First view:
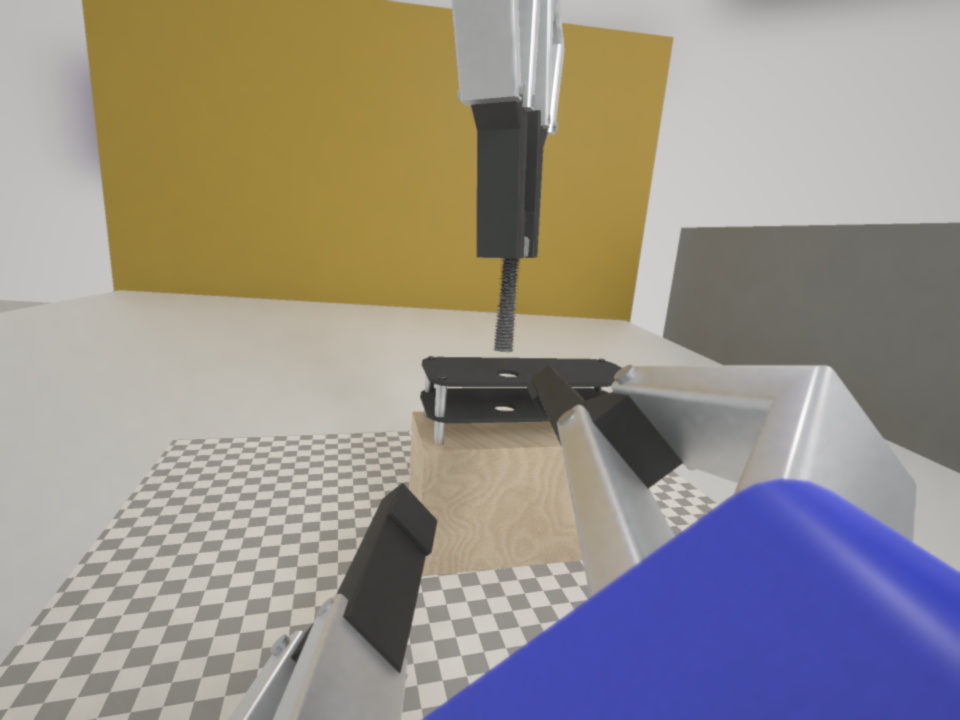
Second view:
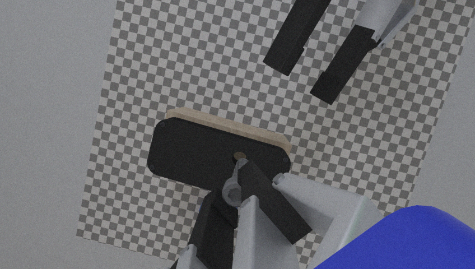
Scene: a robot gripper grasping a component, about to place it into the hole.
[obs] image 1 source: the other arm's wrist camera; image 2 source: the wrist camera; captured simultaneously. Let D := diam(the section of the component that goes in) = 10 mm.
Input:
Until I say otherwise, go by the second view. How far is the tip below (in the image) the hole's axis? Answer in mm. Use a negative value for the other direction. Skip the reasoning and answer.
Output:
1
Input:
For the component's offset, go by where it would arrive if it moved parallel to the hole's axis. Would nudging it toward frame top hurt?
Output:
No
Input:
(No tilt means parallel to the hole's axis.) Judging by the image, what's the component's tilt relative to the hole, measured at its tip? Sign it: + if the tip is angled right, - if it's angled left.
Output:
2.9°
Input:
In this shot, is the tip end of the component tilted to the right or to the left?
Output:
It's tilted to the right.
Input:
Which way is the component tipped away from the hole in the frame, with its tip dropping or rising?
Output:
rising
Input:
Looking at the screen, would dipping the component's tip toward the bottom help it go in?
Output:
Yes
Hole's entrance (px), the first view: (507, 373)
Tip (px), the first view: (503, 350)
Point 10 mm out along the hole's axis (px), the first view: (509, 353)
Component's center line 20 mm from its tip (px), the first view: (506, 309)
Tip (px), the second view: (242, 164)
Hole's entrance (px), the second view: (239, 159)
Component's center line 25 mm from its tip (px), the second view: (239, 176)
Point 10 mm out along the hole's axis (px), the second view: (238, 162)
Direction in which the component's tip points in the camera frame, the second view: [0.10, -0.22, 0.97]
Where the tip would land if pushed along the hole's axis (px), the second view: (243, 160)
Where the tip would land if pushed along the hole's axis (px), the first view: (501, 373)
